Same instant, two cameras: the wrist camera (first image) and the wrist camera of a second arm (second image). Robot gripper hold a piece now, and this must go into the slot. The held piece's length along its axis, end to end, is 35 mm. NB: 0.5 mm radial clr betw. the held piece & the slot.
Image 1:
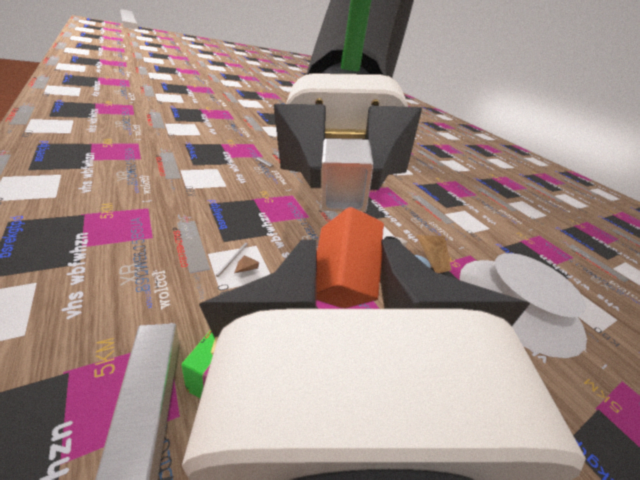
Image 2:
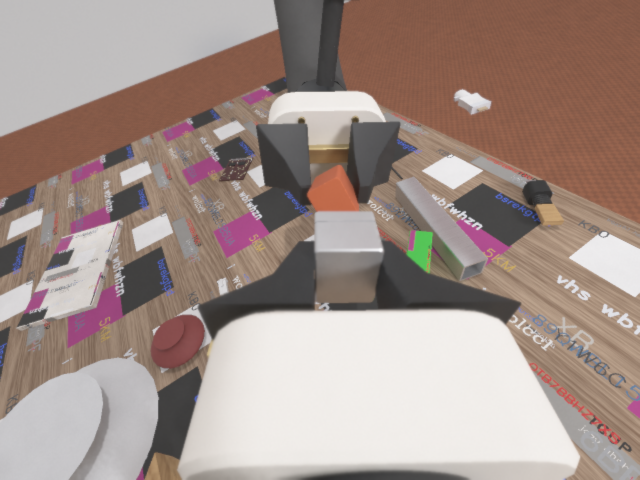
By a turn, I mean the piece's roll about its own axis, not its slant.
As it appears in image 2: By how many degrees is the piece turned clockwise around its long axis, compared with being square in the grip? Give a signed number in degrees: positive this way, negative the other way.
-29
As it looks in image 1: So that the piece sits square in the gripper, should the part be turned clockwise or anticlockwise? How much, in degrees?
29° anticlockwise
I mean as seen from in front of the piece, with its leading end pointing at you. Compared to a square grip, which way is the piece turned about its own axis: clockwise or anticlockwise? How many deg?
29° anticlockwise
